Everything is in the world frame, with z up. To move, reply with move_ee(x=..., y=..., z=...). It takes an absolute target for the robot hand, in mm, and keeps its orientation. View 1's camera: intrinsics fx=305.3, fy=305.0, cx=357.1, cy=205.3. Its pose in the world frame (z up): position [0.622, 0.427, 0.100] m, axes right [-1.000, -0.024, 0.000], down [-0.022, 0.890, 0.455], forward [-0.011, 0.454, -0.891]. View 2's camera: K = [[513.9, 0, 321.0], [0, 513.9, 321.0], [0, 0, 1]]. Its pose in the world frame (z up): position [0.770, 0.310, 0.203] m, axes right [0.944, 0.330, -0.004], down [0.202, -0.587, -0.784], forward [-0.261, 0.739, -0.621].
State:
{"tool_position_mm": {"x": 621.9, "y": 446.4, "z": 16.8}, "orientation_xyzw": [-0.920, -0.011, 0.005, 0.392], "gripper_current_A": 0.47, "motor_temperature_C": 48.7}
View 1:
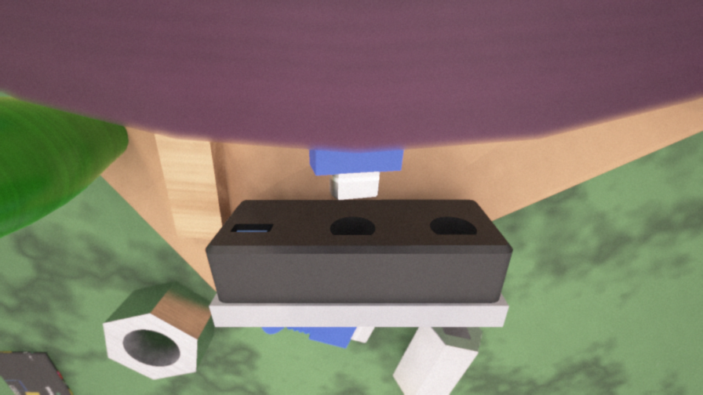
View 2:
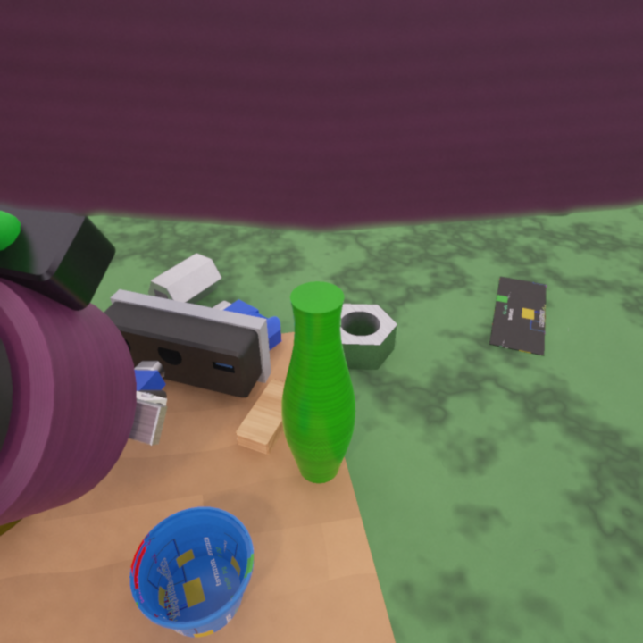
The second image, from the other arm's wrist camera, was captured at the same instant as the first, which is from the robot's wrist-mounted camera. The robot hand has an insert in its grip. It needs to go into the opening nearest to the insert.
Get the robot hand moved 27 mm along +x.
move_ee(x=648.9, y=446.4, z=16.8)
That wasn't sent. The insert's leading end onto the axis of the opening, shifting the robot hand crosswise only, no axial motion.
move_ee(x=622.3, y=446.4, z=13.2)
